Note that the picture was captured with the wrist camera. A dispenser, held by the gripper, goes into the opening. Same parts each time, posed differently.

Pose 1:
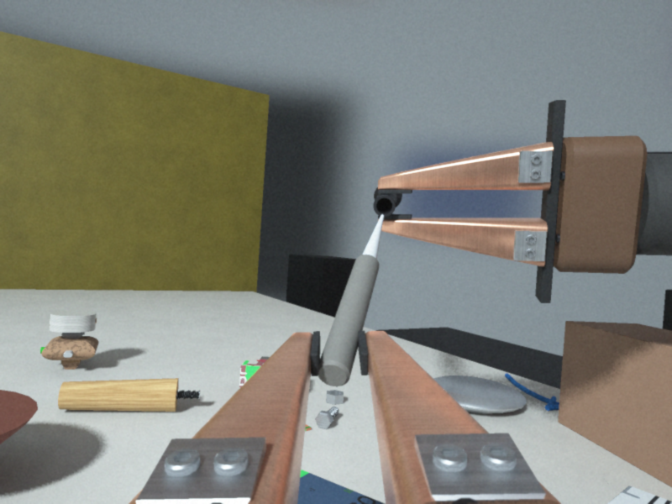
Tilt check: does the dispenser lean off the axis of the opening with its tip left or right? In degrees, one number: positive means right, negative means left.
5
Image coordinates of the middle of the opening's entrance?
(384, 205)
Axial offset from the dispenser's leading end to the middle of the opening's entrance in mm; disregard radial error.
Unclear from nearly end-on: roughly 1 to 31 mm. A look from the side would settle it.

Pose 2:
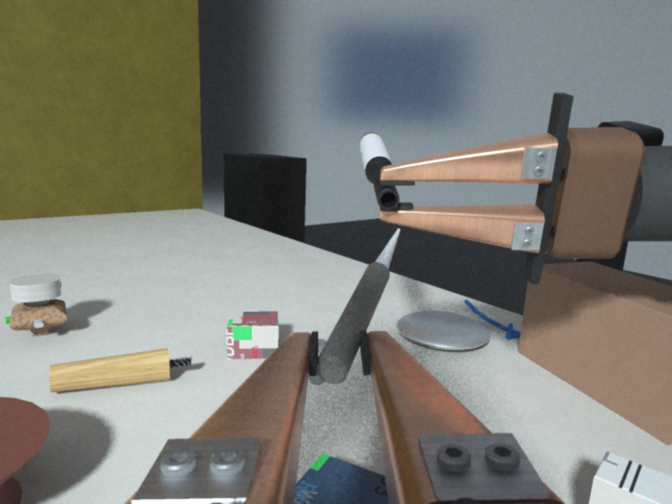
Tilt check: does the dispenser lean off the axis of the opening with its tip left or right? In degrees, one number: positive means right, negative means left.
16
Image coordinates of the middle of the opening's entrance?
(388, 199)
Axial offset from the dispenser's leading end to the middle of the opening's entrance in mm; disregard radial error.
28 mm

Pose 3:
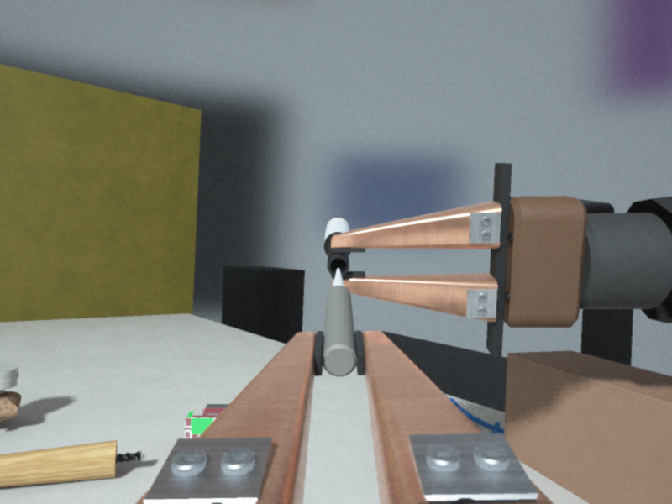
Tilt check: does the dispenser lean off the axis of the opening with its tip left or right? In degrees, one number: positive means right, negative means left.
0
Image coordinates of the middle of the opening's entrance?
(338, 266)
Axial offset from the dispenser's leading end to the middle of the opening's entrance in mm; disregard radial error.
Unclear from nearly end-on: roughly 0 to 12 mm. A look from the side would settle it.

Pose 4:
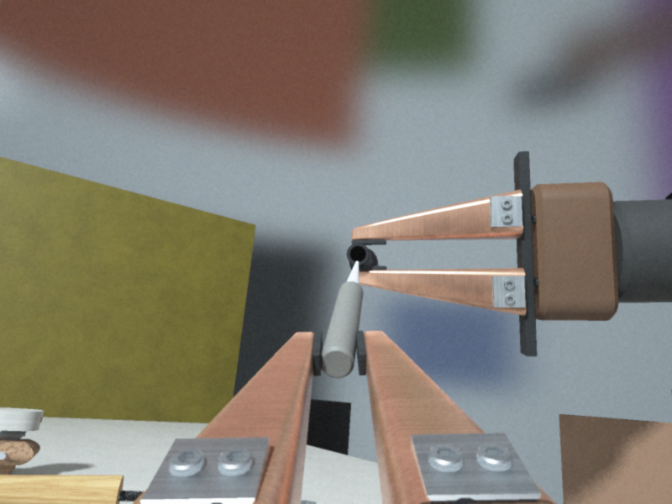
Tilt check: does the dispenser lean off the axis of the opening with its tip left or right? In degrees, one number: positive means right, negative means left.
0
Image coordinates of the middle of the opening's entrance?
(357, 253)
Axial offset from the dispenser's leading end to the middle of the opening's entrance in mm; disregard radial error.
Unclear from nearly end-on: roughly 0 to 11 mm. A look from the side would settle it.

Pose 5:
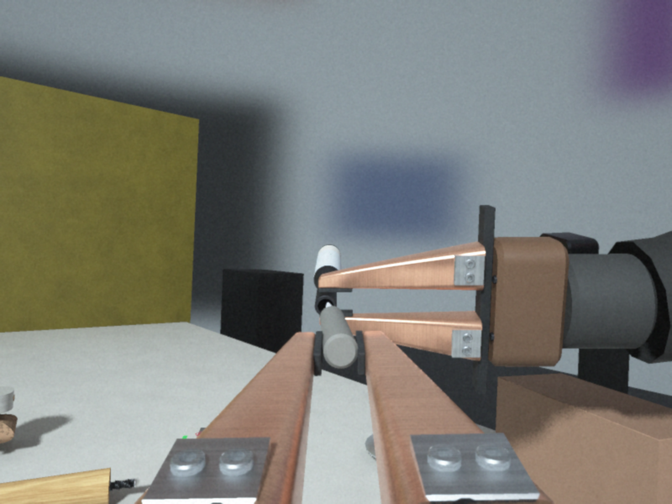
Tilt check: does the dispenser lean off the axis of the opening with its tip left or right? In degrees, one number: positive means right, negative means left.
-2
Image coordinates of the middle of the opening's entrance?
(325, 306)
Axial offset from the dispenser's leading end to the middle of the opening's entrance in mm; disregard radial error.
11 mm

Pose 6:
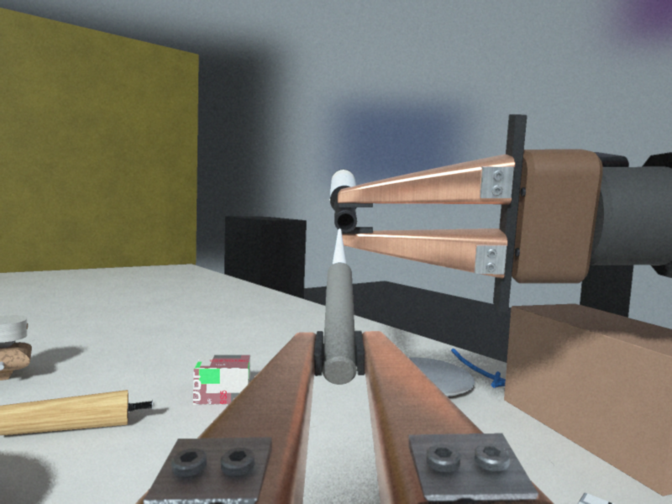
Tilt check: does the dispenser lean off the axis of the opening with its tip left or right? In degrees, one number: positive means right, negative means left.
0
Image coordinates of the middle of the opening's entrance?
(345, 221)
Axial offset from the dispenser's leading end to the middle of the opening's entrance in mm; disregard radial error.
Unclear from nearly end-on: roughly 0 to 15 mm. A look from the side would settle it.

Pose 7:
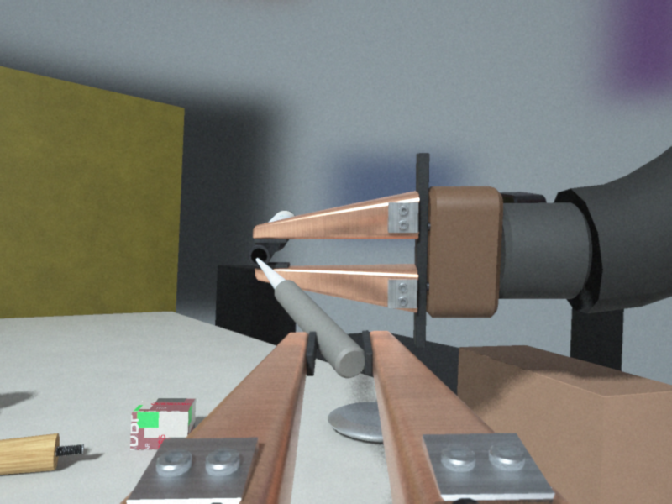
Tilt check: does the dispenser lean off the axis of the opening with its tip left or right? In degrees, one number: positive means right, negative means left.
-23
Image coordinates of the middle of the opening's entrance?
(259, 256)
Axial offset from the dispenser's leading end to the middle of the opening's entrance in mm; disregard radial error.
Unclear from nearly end-on: roughly 0 to 21 mm. A look from the side would settle it.

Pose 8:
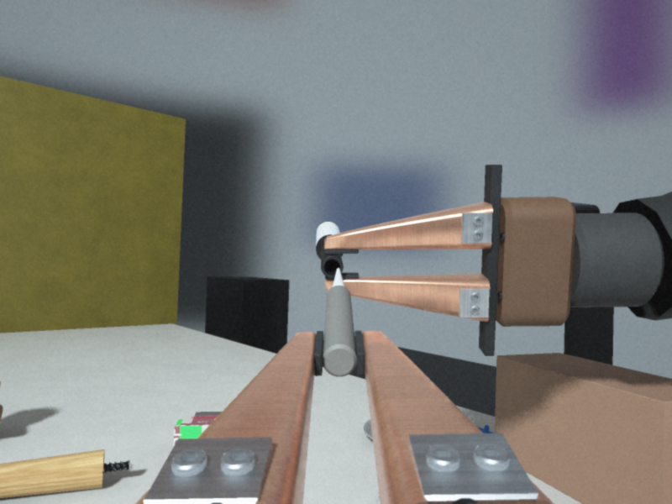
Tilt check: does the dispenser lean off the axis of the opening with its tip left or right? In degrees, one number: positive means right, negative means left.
2
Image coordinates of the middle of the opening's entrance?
(332, 267)
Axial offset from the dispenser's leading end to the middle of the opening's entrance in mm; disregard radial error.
Unclear from nearly end-on: roughly 0 to 12 mm. A look from the side would settle it.
